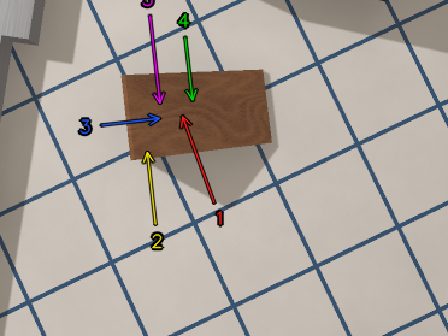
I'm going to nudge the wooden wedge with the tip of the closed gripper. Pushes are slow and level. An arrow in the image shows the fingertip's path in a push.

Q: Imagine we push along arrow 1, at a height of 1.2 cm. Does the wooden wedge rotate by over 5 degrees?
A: No
